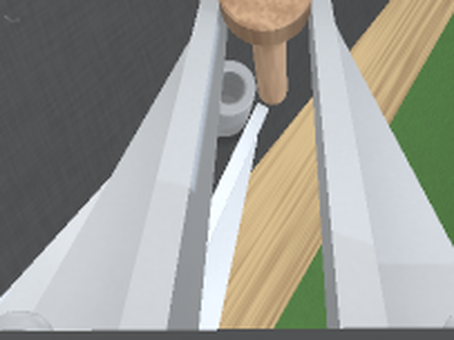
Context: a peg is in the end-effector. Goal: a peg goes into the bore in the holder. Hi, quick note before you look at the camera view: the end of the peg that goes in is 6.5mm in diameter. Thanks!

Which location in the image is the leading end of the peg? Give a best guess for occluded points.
(272, 89)
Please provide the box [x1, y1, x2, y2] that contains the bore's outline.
[213, 70, 244, 102]
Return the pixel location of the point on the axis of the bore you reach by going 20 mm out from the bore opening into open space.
(233, 59)
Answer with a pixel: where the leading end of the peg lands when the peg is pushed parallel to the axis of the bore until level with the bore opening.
(268, 102)
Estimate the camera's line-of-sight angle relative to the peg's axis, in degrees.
16 deg
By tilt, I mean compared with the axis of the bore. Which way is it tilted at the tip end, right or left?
right
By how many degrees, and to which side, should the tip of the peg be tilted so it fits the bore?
7° to the left
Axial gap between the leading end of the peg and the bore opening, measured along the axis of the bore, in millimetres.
10 mm
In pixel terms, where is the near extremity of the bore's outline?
(224, 102)
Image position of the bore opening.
(229, 86)
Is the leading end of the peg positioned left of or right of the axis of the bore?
right
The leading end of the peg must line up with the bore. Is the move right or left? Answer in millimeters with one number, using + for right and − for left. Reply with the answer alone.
-10
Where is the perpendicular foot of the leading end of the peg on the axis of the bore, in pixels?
(231, 73)
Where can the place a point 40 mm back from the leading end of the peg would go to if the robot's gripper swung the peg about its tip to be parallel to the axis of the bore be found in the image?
(295, 25)
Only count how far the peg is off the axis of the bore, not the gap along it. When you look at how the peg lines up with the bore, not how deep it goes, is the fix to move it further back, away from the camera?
Yes
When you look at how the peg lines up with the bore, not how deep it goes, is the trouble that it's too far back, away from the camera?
No
